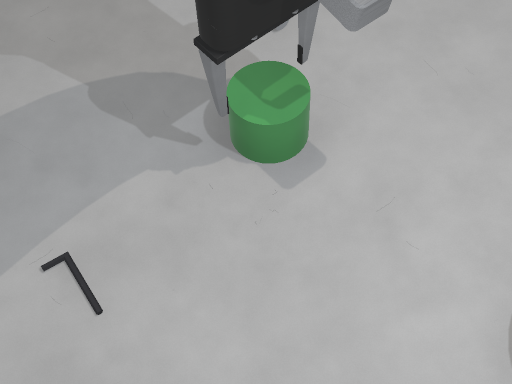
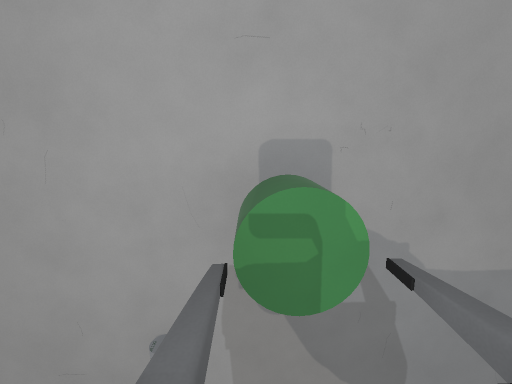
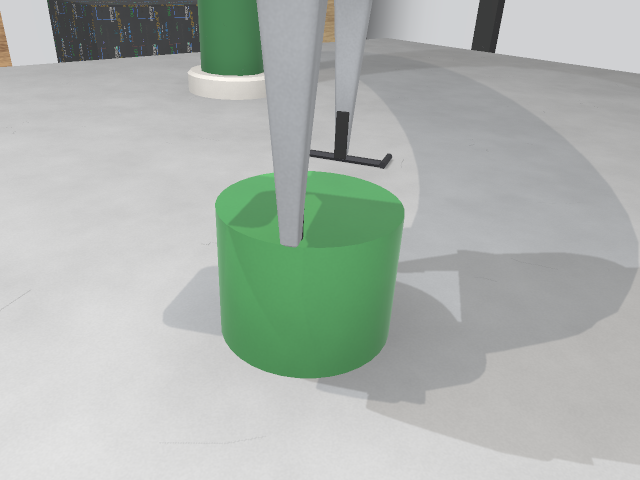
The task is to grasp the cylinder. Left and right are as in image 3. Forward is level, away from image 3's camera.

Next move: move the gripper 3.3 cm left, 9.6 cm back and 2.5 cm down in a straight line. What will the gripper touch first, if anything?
The cylinder
